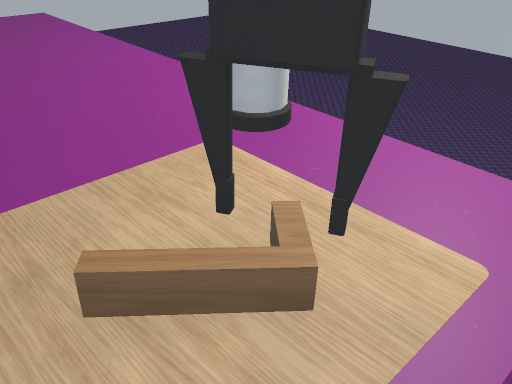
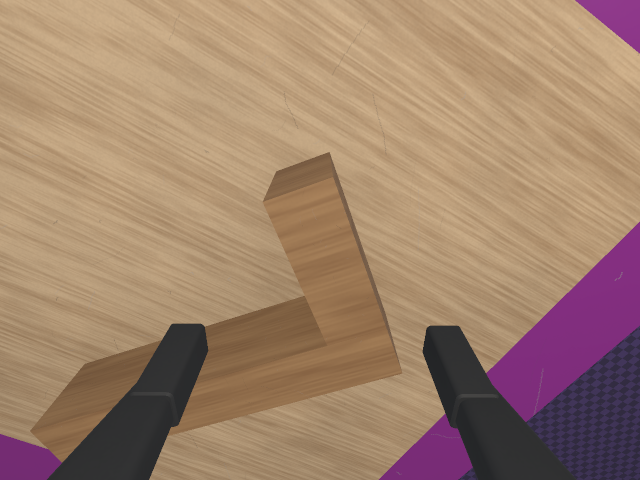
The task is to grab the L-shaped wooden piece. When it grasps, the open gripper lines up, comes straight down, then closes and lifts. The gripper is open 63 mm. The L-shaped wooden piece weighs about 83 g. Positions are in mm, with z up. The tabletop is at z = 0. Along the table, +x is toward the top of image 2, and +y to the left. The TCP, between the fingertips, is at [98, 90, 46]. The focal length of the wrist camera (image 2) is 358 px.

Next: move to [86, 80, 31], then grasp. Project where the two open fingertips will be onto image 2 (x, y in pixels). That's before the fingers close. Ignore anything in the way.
[253, 338] and [437, 339]

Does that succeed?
Yes

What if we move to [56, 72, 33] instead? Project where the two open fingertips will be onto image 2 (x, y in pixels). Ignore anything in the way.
[281, 406] and [450, 407]

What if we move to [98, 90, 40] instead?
[213, 323] and [418, 325]

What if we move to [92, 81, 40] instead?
[245, 341] and [445, 342]

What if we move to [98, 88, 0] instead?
[243, 263] and [398, 264]

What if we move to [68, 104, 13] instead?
[205, 342] and [359, 344]

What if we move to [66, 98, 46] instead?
[195, 416] and [387, 417]

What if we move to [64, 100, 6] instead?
[220, 339] and [366, 340]
